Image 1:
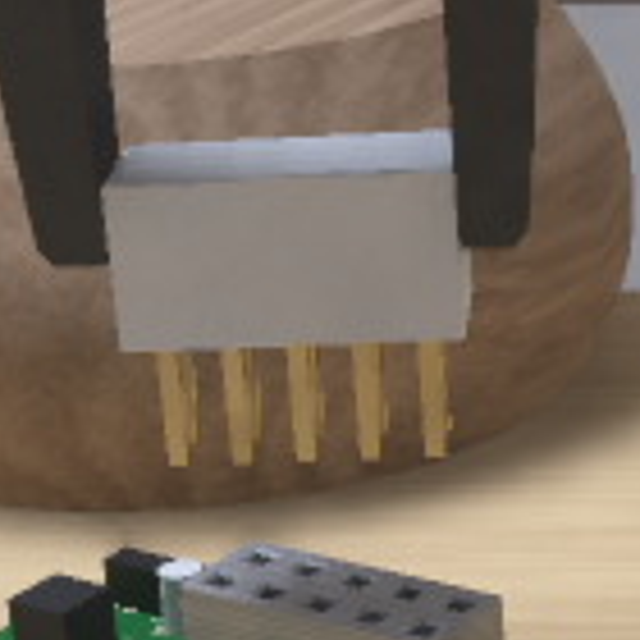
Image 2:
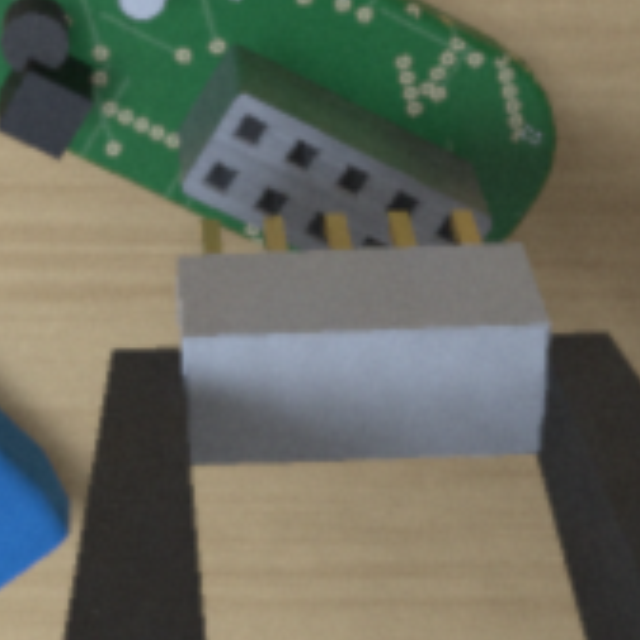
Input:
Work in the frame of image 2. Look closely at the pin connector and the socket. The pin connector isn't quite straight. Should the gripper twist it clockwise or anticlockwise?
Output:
clockwise
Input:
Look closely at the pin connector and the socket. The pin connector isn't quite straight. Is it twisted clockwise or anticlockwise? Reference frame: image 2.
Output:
anticlockwise
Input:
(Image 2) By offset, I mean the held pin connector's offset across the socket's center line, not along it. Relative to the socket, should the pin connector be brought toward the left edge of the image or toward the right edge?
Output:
It should be brought toward the right edge.
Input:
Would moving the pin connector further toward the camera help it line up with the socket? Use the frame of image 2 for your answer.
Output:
No
